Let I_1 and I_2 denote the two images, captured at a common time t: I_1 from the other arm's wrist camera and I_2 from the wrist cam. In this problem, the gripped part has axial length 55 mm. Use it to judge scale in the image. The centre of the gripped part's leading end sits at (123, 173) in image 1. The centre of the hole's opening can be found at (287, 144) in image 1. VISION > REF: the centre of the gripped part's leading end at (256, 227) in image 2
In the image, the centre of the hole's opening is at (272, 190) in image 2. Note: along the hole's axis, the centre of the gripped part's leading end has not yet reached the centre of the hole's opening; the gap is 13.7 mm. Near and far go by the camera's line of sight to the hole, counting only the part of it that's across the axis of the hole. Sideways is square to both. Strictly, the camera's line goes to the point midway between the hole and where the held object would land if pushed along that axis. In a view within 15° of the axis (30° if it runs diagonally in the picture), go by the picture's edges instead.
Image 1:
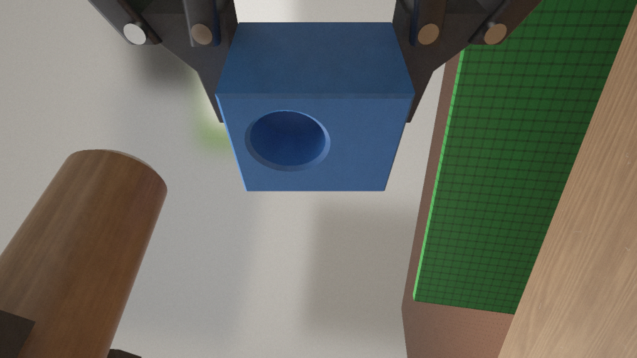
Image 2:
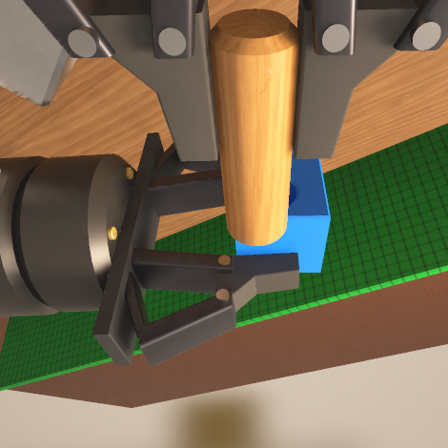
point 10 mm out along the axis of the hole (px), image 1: (285, 177)
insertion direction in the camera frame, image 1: [0.00, -0.79, 0.61]
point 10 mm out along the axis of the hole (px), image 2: (272, 168)
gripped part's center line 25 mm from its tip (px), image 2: (255, 157)
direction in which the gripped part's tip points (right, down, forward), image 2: [0.01, 0.64, 0.77]
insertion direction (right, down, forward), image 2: [0.02, 0.64, 0.77]
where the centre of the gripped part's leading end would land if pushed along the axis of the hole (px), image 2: (257, 257)
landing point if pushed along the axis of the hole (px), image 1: (147, 125)
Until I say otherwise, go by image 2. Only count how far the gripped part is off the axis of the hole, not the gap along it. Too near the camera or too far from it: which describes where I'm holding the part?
Too near the camera.
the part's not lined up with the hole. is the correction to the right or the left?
to the right
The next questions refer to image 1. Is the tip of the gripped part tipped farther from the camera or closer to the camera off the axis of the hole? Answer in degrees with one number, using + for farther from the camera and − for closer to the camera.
0
